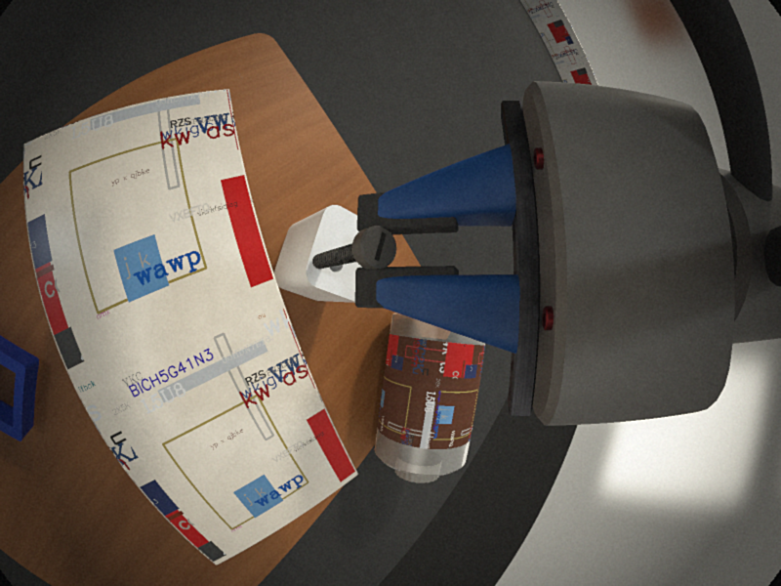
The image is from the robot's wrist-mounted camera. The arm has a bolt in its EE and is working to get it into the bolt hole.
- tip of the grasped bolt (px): [319, 261]
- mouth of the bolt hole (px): [335, 263]
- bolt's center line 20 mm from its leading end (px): [341, 255]
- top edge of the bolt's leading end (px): [317, 254]
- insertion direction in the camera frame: [-0.66, 0.00, 0.75]
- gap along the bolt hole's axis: 1.3 mm
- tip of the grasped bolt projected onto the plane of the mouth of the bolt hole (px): [317, 261]
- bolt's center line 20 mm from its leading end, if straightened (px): [346, 256]
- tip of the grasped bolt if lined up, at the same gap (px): [337, 263]
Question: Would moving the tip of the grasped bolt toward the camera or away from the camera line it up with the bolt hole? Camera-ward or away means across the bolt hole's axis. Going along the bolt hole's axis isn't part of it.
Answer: away
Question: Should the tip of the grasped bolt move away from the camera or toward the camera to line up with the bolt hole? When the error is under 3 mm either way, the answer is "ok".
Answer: away
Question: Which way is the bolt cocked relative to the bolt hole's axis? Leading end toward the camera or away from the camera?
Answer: away
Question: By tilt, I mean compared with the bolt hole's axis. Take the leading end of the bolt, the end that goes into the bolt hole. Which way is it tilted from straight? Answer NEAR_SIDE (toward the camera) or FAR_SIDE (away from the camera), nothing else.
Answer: FAR_SIDE
